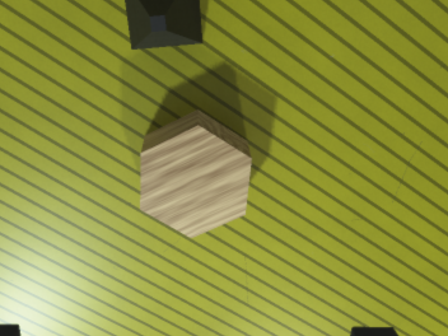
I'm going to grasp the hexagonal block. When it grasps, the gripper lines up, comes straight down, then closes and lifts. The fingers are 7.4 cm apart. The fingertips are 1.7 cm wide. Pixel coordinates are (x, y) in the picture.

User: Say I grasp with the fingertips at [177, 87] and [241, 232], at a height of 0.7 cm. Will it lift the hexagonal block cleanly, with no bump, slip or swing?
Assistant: Yes
